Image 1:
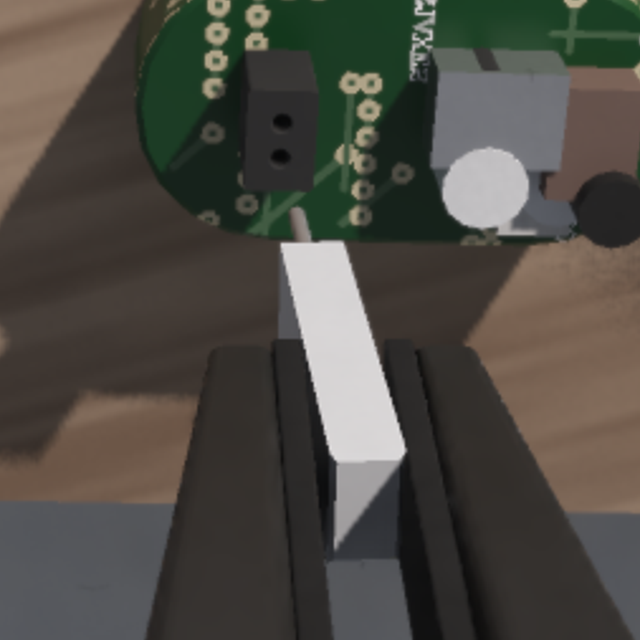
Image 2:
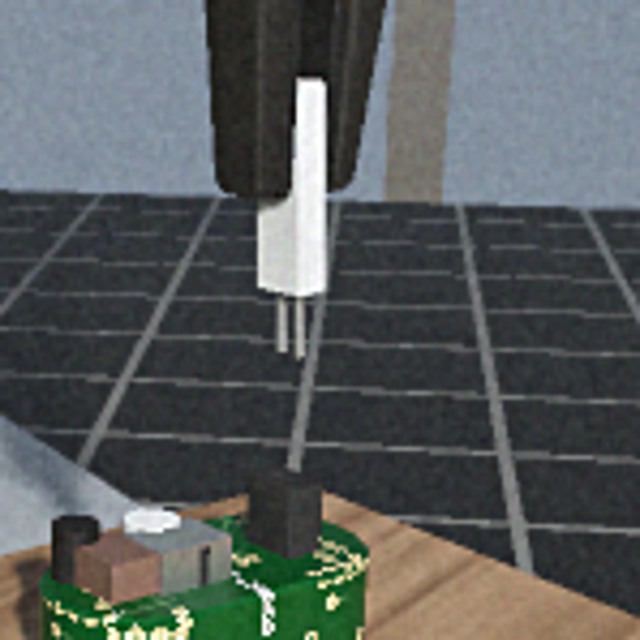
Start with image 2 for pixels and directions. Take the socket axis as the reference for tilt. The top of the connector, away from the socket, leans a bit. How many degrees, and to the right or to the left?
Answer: 3° to the left

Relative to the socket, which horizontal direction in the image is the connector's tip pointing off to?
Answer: Right
